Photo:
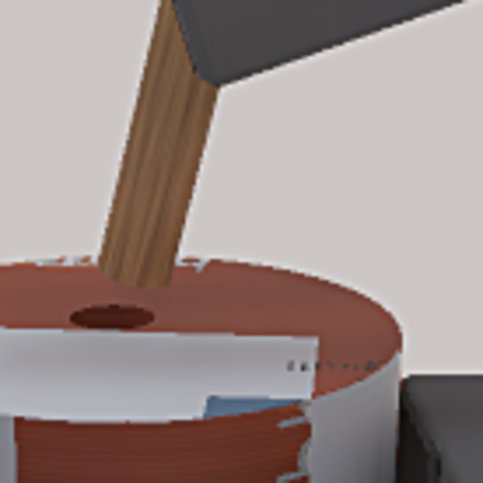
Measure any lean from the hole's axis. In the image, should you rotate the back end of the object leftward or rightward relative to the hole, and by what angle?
Leftward, 14°
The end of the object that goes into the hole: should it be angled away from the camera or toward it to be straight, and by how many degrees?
Toward the camera, 5°
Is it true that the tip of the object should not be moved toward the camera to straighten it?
No
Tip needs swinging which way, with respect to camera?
Toward the camera.
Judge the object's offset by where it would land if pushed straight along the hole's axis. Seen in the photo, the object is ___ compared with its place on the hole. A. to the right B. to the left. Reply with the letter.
A
